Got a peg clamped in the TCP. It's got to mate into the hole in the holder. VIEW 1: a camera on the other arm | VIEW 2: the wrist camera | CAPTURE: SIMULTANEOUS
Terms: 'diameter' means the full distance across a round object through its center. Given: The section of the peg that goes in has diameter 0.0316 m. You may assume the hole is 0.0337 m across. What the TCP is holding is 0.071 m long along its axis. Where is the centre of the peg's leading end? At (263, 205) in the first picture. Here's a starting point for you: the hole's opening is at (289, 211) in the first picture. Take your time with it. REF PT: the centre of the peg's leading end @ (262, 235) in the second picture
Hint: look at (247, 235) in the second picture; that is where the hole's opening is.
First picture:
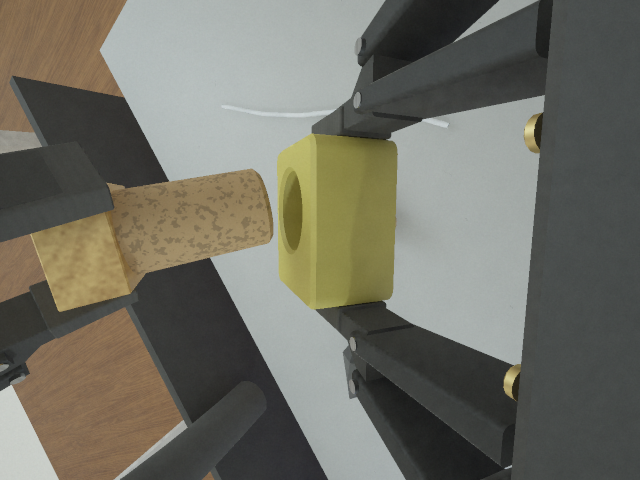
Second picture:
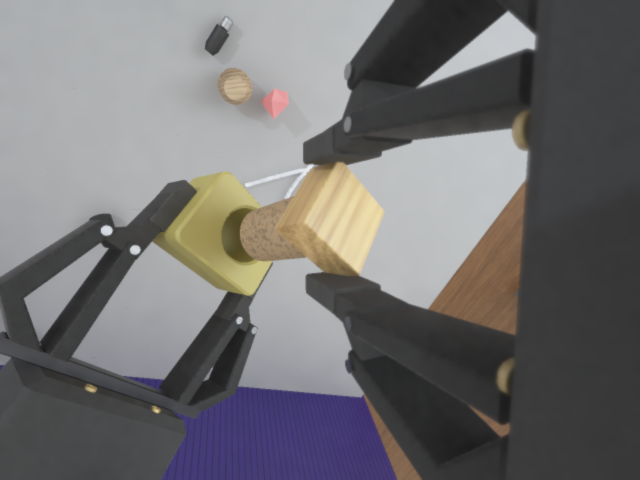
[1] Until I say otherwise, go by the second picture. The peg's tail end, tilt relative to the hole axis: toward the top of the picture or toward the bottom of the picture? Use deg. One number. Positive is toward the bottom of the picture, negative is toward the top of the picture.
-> -7

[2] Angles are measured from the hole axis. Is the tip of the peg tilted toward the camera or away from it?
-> away

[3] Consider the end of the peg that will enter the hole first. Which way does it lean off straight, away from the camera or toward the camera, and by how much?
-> Away from the camera, 9°

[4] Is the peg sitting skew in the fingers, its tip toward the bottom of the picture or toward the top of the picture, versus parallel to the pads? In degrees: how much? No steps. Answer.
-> Down, 11°

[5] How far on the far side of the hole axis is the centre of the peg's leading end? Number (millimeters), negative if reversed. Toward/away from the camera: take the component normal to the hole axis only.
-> 3.2

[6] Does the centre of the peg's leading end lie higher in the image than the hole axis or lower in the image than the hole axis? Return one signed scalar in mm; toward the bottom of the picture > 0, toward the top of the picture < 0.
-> -0.3

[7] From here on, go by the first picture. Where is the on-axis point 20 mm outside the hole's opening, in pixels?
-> (241, 211)

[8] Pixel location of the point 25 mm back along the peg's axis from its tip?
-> (202, 218)

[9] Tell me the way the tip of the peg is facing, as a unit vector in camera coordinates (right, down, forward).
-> [0.92, -0.23, 0.32]

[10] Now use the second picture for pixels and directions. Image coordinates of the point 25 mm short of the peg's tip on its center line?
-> (286, 229)

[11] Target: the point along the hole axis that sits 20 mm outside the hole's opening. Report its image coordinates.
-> (269, 235)

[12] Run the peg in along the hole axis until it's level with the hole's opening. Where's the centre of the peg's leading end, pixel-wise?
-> (251, 235)

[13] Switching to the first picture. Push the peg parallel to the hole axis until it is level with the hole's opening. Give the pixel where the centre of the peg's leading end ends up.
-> (287, 205)

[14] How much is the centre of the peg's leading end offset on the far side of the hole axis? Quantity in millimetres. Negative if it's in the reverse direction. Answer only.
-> 2.1

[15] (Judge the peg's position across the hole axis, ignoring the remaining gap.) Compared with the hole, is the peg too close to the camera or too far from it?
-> Too far
